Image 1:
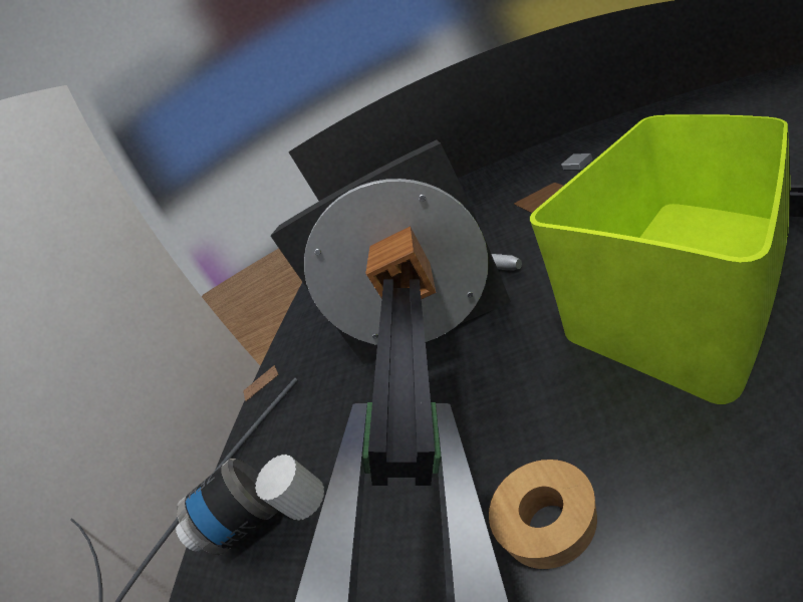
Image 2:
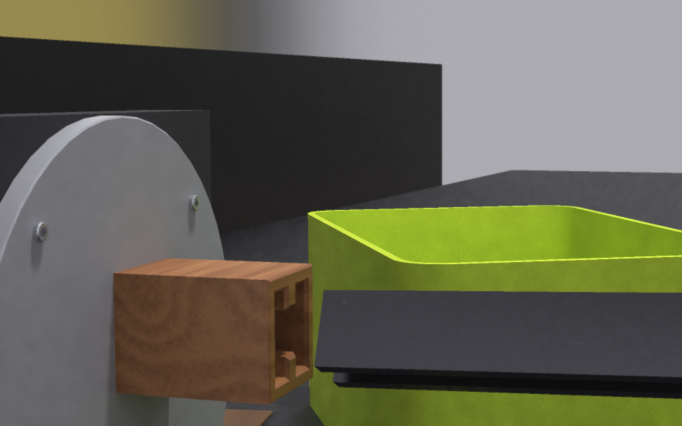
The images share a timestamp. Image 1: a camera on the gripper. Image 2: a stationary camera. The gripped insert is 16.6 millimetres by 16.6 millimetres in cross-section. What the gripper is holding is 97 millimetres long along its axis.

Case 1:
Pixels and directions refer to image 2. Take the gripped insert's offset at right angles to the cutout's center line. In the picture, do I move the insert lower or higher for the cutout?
Move it higher in the picture.
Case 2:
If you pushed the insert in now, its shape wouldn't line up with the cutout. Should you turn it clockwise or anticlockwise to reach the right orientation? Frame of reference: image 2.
Turn it anticlockwise.
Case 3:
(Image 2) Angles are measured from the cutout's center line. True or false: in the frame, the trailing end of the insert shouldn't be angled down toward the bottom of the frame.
False
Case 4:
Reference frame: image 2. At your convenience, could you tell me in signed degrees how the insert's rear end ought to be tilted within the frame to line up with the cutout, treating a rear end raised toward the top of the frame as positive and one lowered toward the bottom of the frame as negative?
-2°
